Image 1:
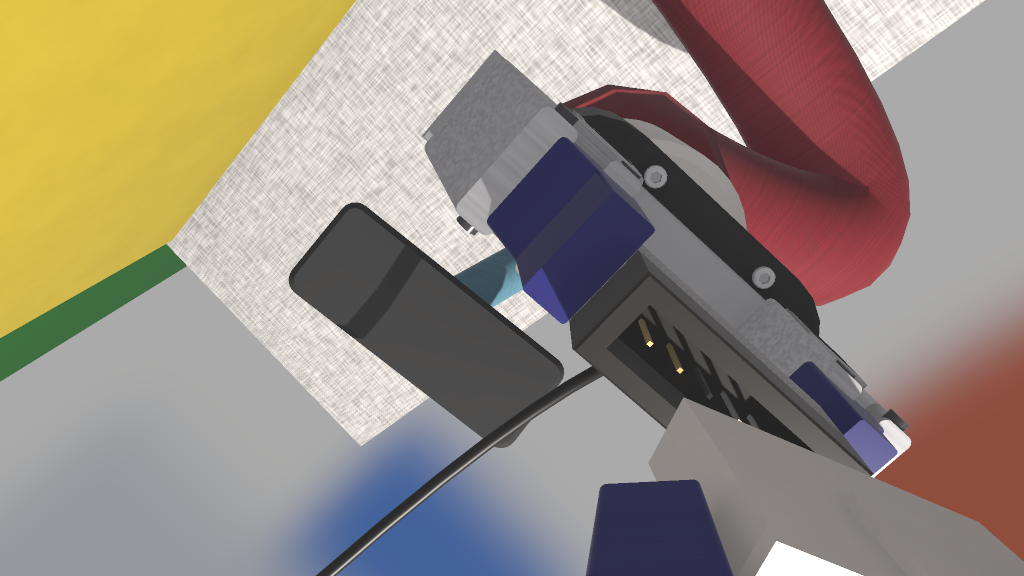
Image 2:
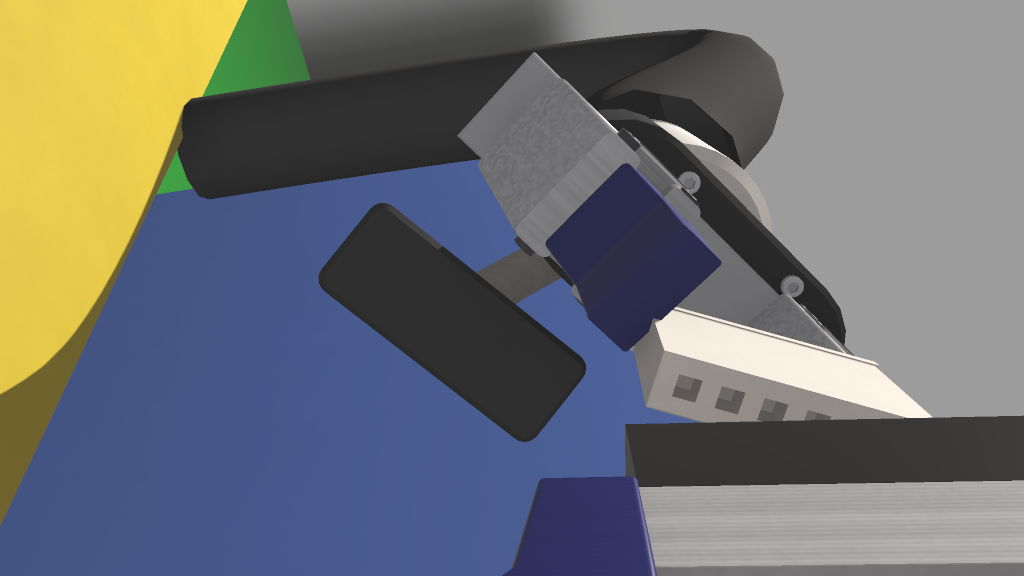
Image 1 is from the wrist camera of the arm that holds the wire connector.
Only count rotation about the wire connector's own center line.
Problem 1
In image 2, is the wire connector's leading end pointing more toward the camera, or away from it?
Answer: Toward

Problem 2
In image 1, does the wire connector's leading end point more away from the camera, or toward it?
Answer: Away

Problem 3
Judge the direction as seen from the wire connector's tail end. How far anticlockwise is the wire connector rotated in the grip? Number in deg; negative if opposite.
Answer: -29
